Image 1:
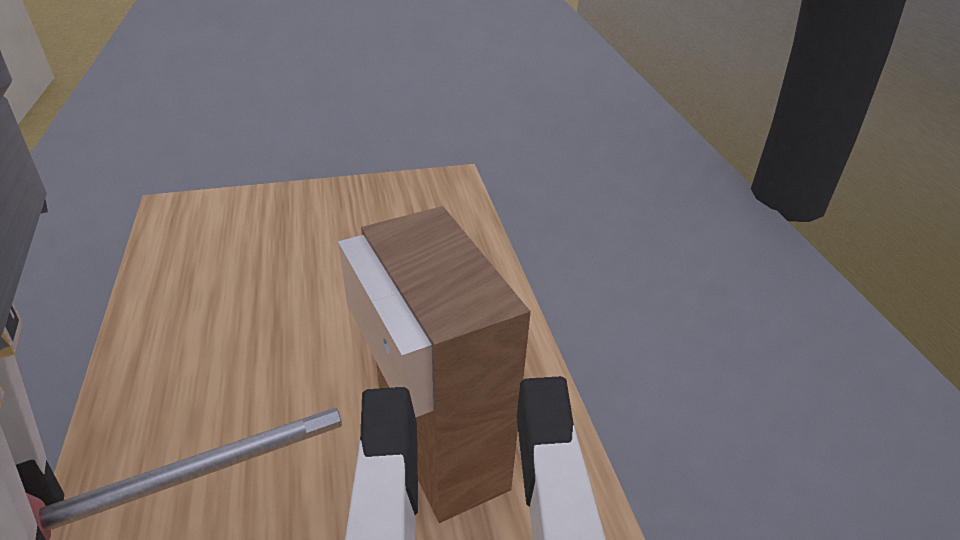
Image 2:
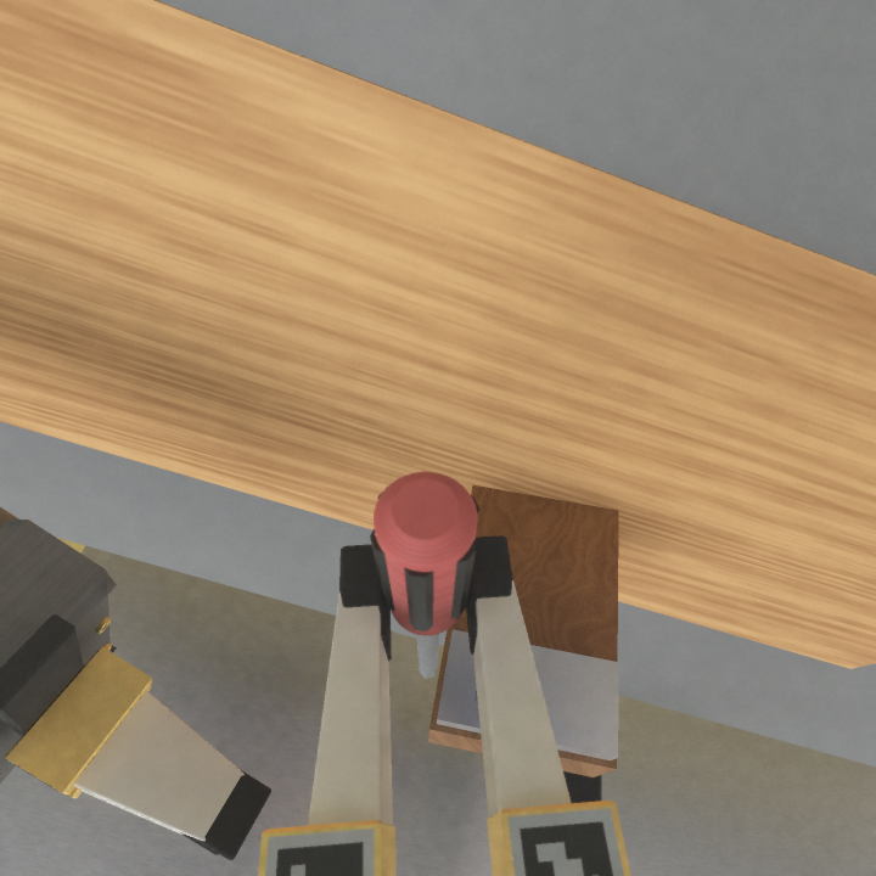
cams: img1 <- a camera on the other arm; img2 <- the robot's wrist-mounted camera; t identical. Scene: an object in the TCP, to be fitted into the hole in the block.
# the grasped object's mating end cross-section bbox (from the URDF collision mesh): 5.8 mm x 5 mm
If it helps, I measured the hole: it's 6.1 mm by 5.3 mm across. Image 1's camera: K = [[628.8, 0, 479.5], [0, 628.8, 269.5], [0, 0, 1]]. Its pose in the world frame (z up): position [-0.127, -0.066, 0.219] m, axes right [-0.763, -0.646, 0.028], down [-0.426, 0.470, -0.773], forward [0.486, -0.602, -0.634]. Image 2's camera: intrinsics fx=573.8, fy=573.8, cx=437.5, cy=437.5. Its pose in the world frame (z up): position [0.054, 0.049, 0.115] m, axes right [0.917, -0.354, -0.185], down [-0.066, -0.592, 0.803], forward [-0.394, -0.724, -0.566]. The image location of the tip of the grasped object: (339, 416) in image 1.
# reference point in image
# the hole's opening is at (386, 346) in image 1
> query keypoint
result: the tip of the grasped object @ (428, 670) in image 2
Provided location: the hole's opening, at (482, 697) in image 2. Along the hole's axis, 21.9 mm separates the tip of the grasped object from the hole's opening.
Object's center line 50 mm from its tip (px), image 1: (148, 483)
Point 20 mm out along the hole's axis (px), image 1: (325, 366)
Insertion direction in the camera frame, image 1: [0.89, -0.27, 0.37]
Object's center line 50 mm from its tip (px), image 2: (427, 629)
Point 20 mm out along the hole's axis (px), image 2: (488, 684)
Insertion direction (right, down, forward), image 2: [-0.02, 0.57, 0.82]
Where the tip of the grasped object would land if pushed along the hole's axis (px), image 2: (427, 685)
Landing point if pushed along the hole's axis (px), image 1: (410, 390)

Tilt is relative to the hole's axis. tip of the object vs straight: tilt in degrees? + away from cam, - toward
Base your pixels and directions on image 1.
+2°

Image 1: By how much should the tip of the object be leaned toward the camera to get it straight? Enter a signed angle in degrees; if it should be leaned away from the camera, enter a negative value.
2°

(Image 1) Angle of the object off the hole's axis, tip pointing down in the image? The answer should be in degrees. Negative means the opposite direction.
1

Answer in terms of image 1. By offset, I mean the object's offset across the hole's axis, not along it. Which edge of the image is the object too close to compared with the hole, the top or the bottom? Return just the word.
bottom

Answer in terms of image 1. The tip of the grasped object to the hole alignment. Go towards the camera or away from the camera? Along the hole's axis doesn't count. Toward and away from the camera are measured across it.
Away

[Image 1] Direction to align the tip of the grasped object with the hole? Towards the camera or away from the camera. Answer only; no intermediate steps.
Away

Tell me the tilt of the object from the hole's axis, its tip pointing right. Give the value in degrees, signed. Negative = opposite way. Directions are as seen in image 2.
1

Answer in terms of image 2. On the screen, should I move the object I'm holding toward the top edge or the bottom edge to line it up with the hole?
bottom

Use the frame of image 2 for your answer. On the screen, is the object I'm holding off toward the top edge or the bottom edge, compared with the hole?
top

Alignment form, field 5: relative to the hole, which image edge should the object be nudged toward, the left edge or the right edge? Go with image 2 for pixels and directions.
Right edge
